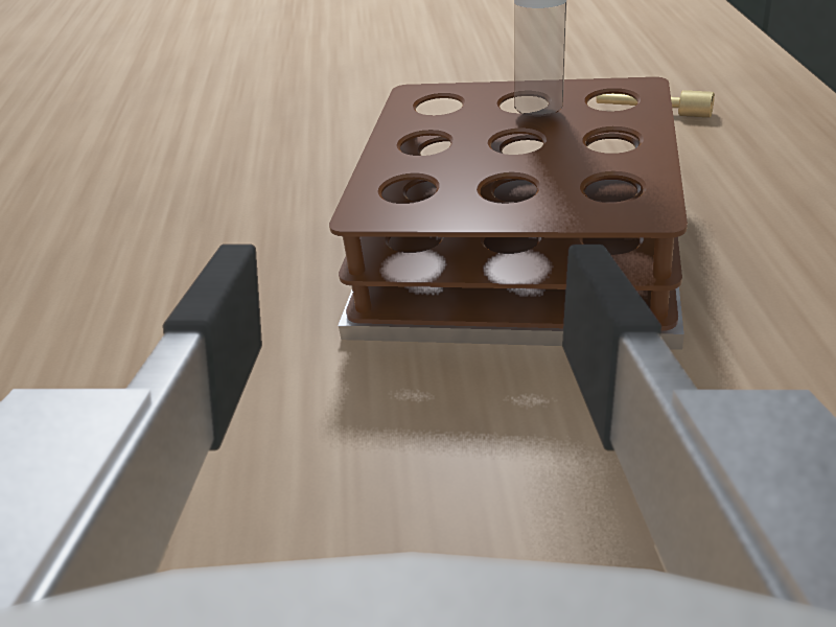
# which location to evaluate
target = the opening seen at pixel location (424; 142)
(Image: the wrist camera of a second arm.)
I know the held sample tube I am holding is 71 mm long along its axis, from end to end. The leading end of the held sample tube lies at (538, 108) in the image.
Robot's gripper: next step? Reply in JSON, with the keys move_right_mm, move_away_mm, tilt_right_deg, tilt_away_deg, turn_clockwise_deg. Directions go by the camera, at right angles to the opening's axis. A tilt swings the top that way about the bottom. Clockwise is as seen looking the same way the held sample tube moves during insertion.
{"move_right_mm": -38.1, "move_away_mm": -13.2, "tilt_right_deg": -2, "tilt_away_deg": -3, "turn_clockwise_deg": 0}
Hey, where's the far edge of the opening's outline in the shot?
(425, 131)
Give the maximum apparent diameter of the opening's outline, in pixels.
51 px
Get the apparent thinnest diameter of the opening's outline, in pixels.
23 px
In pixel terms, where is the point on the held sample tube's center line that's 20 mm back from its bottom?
(539, 48)
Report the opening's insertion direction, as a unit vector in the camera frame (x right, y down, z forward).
[0.10, 0.79, 0.60]
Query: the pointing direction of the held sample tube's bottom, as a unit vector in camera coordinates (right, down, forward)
[0.06, 0.83, 0.56]
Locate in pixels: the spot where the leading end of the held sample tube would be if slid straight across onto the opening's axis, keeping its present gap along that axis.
(424, 134)
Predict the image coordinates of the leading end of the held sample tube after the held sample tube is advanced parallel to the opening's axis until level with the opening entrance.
(538, 115)
